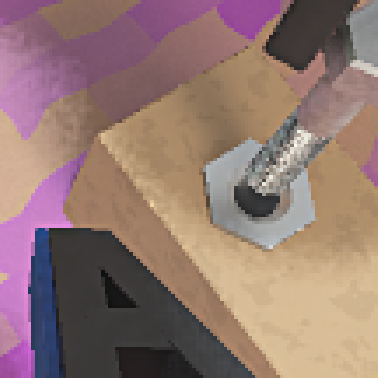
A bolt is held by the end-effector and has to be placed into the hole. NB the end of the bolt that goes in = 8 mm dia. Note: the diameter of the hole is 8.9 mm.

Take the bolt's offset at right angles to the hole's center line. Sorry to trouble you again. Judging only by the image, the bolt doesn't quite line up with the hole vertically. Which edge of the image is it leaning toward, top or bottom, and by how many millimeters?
Top, 1.5 mm

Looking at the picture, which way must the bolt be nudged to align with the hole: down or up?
Down

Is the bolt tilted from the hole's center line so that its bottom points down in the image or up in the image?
Up
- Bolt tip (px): [267, 175]
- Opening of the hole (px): [259, 192]
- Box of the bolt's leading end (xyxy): [246, 157, 287, 194]
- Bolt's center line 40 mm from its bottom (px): [350, 82]
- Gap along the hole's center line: 4.7 mm
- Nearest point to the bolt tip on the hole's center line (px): [268, 183]
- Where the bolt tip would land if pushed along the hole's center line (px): [258, 185]
